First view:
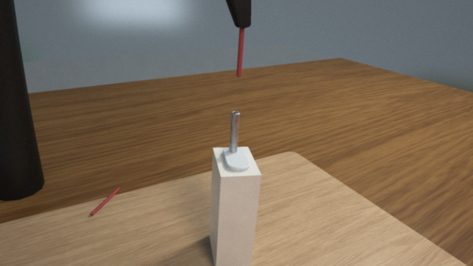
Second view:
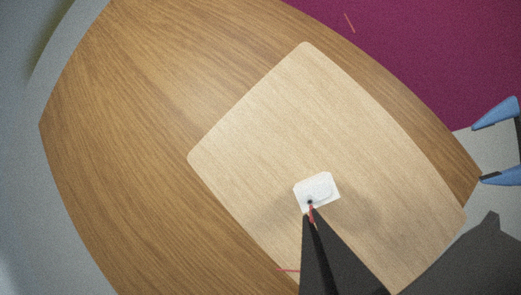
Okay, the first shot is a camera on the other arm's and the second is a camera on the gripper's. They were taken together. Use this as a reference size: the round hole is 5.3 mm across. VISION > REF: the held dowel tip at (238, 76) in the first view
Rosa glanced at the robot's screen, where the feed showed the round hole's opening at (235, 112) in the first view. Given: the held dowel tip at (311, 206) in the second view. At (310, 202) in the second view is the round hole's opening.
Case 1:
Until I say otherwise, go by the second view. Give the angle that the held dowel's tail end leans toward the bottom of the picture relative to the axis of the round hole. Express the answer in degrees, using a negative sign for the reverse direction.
+0.1
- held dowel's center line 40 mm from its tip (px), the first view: (241, 31)
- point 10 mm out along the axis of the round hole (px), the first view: (236, 102)
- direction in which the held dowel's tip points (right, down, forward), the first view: [-0.06, 0.91, 0.41]
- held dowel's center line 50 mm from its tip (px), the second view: (312, 217)
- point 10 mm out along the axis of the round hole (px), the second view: (310, 203)
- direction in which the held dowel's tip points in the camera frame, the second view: [0.21, 0.09, 0.97]
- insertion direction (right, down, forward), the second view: [0.20, 0.09, 0.97]
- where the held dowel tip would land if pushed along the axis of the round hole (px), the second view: (310, 201)
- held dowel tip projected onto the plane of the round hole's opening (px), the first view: (236, 112)
